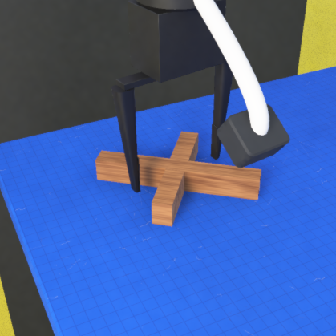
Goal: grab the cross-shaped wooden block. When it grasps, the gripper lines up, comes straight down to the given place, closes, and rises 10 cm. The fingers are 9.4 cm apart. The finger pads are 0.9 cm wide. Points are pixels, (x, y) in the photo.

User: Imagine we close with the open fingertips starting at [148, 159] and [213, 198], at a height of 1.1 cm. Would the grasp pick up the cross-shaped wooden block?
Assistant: Yes.
